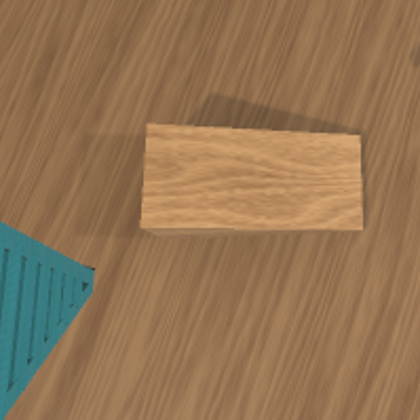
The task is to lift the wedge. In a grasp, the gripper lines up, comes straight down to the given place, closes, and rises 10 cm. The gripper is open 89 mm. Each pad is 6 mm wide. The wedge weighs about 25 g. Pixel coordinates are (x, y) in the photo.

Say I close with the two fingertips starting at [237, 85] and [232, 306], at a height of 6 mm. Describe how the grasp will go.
It's held firmly, and lifts cleanly.
